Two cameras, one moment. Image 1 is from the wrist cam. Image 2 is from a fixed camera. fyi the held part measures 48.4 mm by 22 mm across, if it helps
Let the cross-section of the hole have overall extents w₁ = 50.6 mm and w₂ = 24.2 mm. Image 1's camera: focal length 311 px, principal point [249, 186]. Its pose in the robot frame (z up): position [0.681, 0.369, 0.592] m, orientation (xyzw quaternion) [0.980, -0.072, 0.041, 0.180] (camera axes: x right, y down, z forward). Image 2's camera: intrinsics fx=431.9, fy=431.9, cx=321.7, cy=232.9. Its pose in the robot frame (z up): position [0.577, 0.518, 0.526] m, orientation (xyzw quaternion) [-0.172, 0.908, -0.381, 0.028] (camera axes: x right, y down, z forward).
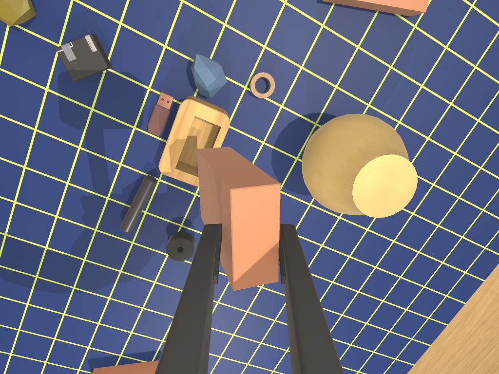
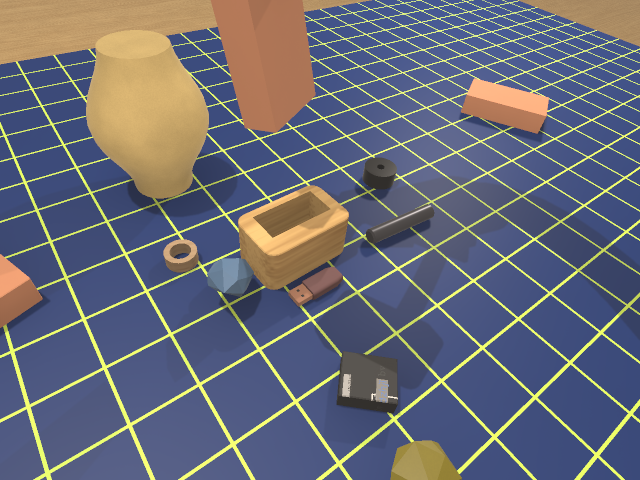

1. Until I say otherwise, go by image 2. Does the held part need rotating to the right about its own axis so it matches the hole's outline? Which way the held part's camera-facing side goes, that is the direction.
No
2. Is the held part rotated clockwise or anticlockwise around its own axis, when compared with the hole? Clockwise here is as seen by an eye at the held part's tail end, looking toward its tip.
Anticlockwise
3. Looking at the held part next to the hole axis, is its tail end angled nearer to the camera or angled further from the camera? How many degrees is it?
4° further
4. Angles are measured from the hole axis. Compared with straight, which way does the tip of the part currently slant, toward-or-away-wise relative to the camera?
Toward the camera
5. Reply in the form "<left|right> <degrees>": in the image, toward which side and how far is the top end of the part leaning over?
left 11
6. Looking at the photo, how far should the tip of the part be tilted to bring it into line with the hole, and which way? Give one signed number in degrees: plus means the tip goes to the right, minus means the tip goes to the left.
-11°
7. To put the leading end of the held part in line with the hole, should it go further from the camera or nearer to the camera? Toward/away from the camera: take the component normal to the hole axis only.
Nearer
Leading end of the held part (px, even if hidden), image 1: [214, 182]
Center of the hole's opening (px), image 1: [197, 148]
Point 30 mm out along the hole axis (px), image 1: [196, 156]
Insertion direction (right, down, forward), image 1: [-0.11, -0.35, 0.93]
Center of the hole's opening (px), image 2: [292, 213]
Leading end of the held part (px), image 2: [281, 111]
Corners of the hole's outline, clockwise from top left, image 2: [252, 217], [310, 191], [330, 208], [272, 237]
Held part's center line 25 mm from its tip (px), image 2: [273, 71]
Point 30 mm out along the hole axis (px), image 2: [294, 179]
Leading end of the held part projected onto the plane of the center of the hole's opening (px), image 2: [280, 199]
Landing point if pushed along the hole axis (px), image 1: [214, 156]
